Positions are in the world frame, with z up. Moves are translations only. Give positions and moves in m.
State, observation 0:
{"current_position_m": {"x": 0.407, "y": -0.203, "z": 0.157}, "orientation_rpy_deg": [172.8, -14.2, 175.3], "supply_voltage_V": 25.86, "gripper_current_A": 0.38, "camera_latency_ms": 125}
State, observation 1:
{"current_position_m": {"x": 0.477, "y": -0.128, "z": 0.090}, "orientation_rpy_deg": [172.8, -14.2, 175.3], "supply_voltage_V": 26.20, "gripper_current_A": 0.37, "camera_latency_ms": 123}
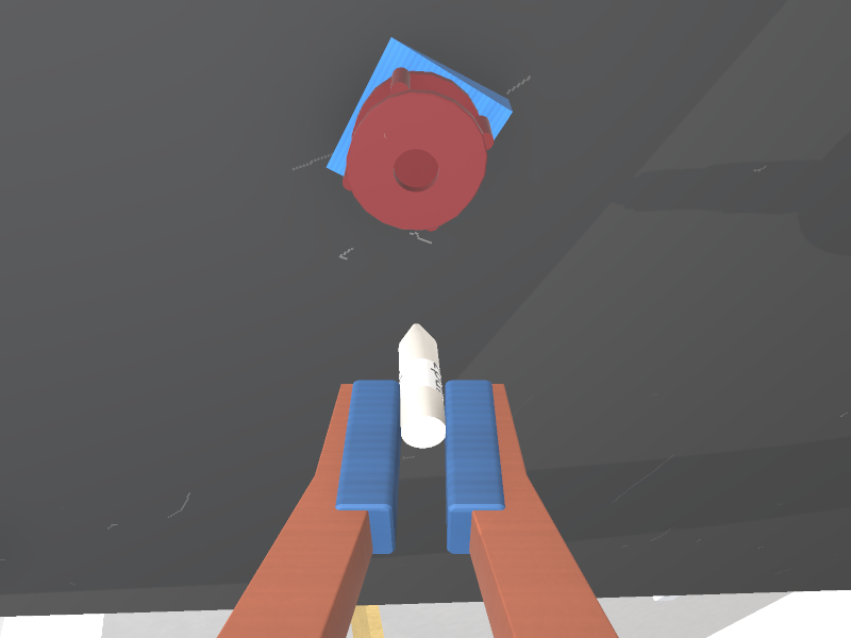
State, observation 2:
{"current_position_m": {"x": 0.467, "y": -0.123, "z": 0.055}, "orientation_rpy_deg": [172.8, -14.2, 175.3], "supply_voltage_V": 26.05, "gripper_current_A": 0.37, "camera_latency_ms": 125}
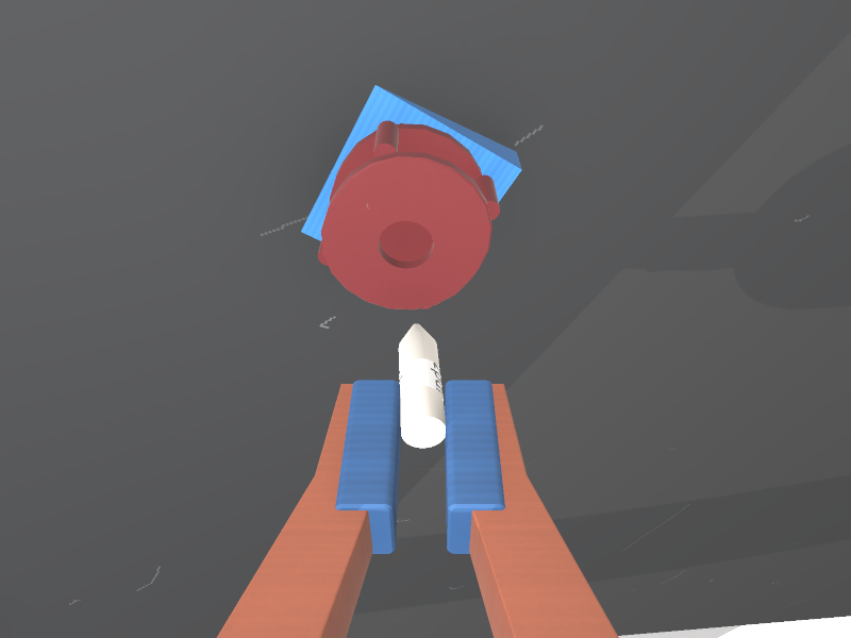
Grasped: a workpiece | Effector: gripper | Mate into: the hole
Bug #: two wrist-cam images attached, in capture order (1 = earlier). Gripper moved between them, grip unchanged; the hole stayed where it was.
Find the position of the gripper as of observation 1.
{"x": 0.477, "y": -0.128, "z": 0.090}
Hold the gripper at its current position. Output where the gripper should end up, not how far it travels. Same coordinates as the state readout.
{"x": 0.467, "y": -0.123, "z": 0.055}
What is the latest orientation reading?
[172.8, -14.2, 175.3]
